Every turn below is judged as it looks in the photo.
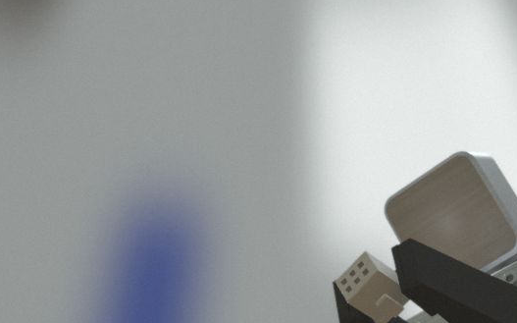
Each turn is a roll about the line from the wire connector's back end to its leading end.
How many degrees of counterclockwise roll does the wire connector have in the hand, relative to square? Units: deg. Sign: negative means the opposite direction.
+18
